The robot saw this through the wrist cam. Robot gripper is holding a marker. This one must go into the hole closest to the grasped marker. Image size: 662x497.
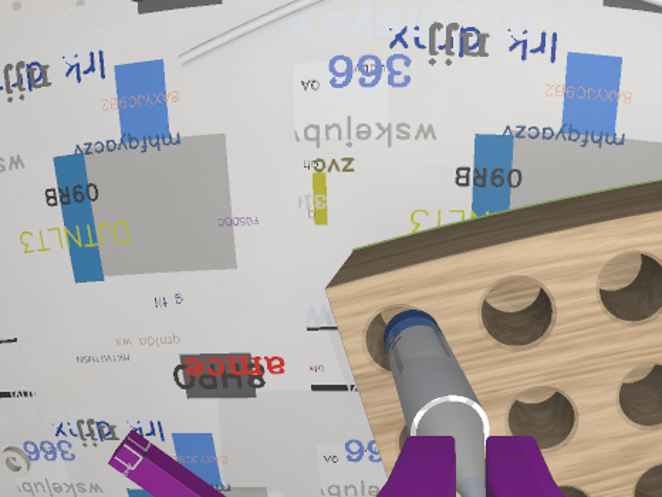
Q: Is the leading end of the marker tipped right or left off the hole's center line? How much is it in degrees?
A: Left, 10.3°
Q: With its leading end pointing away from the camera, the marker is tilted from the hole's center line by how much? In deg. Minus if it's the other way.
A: 3.2
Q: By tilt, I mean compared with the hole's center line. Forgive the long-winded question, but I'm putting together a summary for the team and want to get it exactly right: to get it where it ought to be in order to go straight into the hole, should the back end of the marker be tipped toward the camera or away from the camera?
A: Away
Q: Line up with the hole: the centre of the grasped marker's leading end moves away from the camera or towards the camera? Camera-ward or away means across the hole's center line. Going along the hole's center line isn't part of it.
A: Away
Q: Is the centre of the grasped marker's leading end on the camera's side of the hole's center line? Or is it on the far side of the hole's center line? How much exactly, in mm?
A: Camera's side, 5.2 mm
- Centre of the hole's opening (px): (400, 341)
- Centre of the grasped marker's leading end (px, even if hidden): (411, 336)
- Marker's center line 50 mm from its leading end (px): (436, 397)
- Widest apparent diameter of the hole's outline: 70 px
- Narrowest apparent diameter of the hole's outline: 66 px
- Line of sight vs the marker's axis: 18.4°
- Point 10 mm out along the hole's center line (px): (397, 351)
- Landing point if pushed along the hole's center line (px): (413, 328)
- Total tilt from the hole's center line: 10.8°
